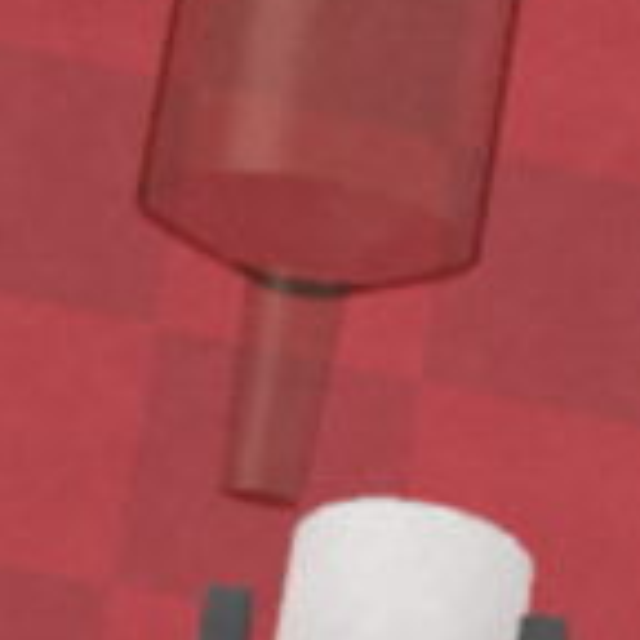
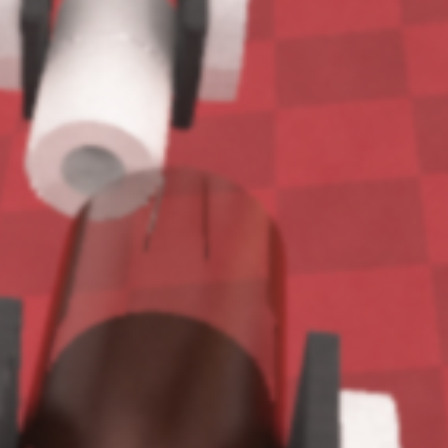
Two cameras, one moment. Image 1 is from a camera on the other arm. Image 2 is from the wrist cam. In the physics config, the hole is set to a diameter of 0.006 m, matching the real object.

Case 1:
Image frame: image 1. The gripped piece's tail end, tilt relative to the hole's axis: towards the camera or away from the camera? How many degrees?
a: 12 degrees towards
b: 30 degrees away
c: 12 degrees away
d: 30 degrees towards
a

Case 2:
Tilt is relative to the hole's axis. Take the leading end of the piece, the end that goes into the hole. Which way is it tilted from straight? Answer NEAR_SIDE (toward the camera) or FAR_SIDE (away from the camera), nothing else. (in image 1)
FAR_SIDE
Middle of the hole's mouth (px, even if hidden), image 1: (414, 546)
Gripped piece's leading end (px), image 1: (260, 498)
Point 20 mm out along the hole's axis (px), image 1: (467, 215)
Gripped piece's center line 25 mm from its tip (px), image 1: (338, 54)
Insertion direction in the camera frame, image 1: [-0.16, 0.90, -0.40]
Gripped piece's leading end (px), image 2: (183, 187)
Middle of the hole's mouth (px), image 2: (92, 171)
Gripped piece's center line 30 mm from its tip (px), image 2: (162, 365)
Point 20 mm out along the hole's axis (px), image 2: (67, 321)
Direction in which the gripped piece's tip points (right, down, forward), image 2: [0.08, -0.47, 0.88]
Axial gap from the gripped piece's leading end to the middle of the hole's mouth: 0.13 cm
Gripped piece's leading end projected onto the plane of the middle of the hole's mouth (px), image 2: (184, 178)
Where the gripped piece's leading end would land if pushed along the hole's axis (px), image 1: (256, 520)
